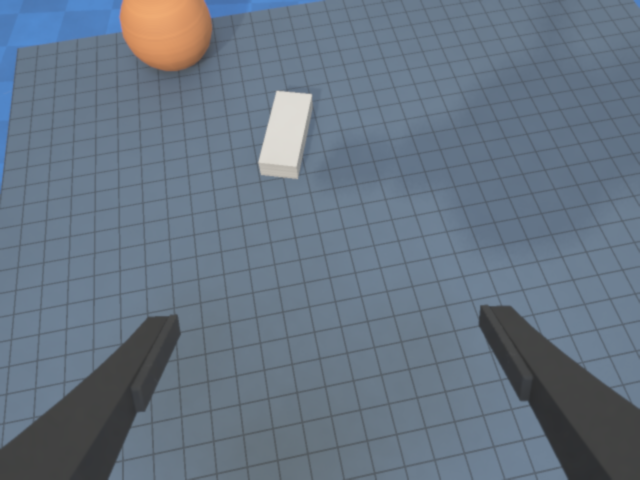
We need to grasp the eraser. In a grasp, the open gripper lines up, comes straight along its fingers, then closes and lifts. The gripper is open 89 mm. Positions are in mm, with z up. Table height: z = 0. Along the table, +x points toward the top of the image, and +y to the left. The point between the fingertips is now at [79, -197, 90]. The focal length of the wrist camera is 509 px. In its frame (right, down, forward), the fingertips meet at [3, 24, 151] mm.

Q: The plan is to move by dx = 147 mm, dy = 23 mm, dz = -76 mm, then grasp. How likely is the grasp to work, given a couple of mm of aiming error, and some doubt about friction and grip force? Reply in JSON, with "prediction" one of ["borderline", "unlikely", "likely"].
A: {"prediction": "borderline"}

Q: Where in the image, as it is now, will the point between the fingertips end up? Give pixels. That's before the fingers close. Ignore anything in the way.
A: [287, 116]

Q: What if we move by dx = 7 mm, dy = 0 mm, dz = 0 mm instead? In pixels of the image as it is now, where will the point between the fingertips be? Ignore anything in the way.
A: [328, 296]

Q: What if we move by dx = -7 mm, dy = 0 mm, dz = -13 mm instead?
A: [329, 355]

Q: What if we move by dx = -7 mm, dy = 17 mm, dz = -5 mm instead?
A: [272, 347]

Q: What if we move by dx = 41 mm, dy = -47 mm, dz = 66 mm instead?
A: [539, 38]
